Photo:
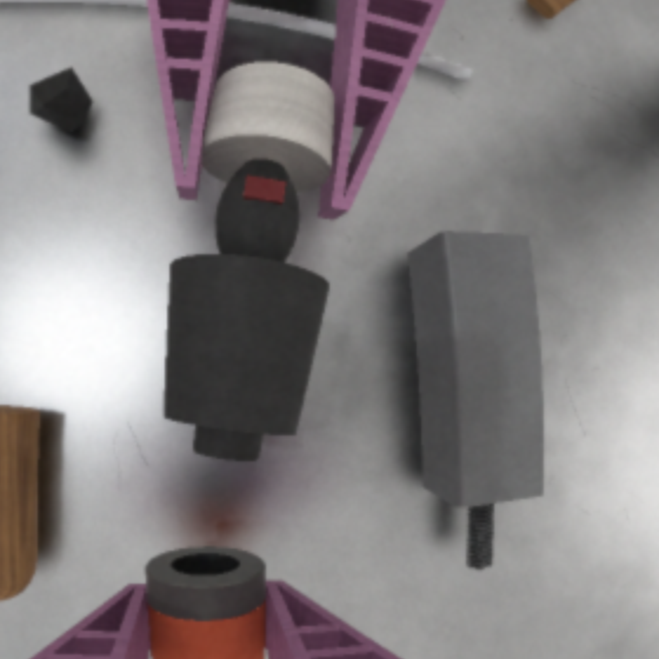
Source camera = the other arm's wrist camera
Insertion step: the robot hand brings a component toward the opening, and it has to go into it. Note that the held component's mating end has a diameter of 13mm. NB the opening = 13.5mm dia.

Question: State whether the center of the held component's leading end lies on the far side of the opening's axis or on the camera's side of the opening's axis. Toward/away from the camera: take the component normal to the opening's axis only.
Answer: far side

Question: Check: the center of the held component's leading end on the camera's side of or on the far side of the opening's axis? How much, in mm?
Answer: far side, 2.4 mm

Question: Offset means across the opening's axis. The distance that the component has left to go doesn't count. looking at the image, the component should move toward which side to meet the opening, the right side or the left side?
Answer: the left side

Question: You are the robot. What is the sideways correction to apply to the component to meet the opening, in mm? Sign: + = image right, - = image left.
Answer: -4.4 mm

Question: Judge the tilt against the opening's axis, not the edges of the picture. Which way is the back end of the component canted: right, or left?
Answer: It's canted right.

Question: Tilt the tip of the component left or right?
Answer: Right

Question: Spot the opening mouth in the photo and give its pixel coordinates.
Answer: [205, 563]

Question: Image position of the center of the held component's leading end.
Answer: [225, 455]

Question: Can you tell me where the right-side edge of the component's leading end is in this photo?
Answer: [257, 459]

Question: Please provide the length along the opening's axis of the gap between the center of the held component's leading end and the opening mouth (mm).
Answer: 20.8 mm

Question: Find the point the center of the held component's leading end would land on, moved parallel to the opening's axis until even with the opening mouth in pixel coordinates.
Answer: [227, 559]

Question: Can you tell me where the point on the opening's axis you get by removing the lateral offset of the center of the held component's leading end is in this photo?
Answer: [202, 457]
